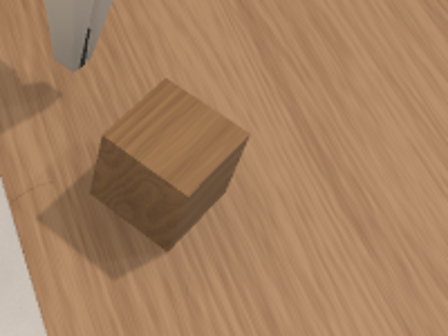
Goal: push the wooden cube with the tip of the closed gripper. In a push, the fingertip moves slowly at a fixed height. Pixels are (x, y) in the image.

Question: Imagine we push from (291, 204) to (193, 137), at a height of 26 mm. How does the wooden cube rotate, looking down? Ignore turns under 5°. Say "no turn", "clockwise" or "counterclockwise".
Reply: counterclockwise
